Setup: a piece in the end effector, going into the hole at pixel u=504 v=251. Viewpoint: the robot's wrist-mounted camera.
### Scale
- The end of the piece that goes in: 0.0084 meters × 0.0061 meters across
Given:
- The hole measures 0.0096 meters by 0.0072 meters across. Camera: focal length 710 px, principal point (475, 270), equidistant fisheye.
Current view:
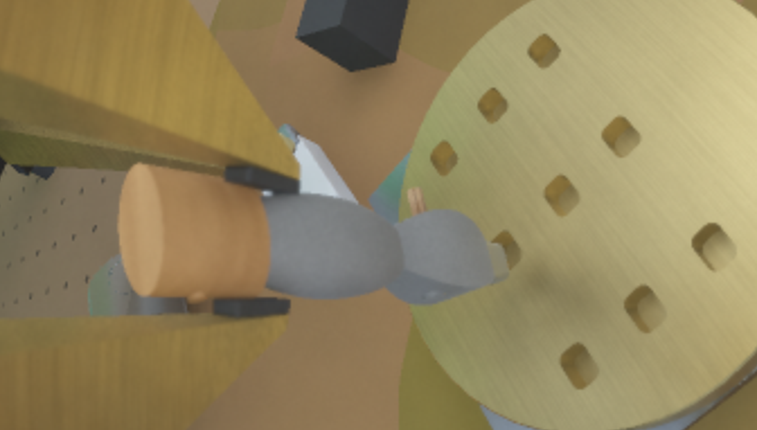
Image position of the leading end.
(495, 264)

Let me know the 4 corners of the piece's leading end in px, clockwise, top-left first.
(480, 251), (501, 242), (511, 277), (489, 285)

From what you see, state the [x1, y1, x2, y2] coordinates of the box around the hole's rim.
[488, 230, 521, 272]

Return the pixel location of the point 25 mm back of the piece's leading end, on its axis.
(429, 257)

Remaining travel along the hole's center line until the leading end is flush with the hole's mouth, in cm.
0.95 cm

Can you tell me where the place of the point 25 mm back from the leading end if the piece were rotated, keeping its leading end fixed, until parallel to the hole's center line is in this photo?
(420, 240)

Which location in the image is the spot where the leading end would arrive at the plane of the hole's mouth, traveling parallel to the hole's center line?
(519, 271)

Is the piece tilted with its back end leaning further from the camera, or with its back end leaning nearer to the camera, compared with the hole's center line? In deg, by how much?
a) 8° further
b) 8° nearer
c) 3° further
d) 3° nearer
b

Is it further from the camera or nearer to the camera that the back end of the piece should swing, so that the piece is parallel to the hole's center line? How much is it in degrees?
8° further

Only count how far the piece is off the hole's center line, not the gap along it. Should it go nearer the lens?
No

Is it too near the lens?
Yes

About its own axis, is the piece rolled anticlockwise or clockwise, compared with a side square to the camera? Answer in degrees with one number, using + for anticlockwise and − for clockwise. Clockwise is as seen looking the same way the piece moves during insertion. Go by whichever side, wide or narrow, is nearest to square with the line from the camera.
+23

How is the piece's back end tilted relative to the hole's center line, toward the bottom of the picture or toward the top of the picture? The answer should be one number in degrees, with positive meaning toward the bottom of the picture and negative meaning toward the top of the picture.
+6

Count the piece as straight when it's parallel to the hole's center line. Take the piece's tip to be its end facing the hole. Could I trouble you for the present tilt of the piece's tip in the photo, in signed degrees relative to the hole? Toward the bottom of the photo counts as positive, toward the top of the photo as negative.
-6°

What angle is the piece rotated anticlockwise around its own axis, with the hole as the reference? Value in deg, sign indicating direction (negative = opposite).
-23

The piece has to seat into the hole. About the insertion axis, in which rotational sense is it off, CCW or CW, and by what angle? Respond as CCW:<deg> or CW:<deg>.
CW:23

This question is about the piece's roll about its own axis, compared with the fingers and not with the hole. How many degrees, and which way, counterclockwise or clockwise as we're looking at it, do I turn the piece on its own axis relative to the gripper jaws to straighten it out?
22 degrees clockwise

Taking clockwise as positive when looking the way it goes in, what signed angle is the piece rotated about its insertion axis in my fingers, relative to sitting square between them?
-22°
